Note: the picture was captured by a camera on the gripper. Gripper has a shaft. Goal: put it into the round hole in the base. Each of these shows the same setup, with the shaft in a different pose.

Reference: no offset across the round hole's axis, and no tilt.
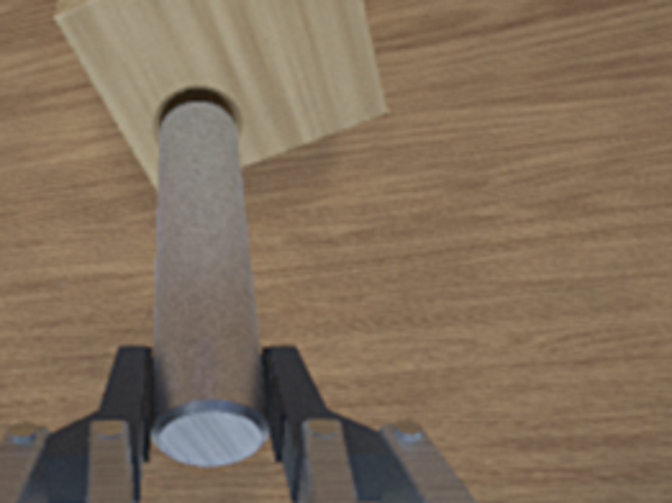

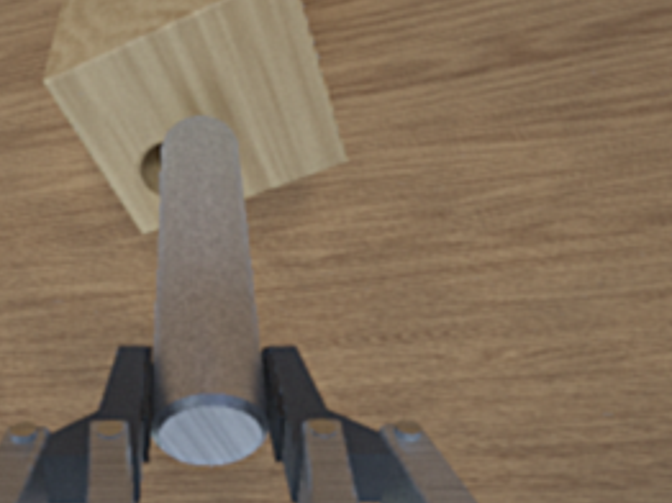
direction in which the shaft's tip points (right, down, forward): [-0.01, -0.73, 0.68]

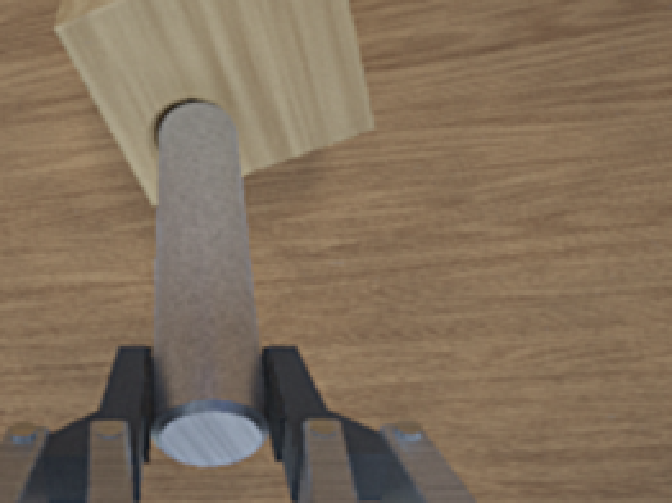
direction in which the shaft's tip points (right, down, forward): [-0.01, -0.76, 0.64]

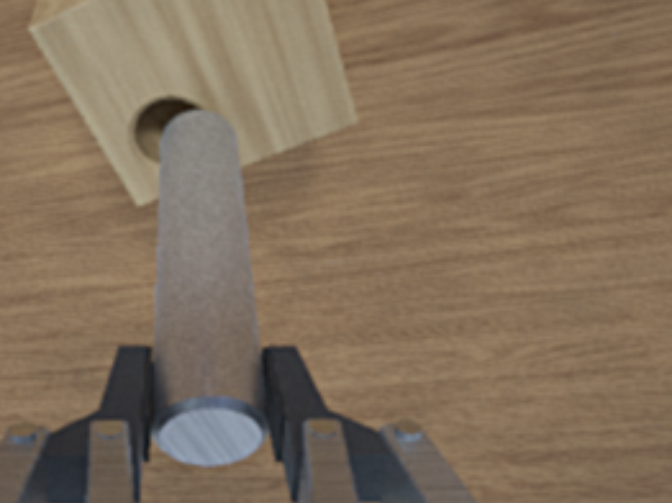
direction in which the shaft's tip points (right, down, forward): [-0.01, -0.74, 0.67]
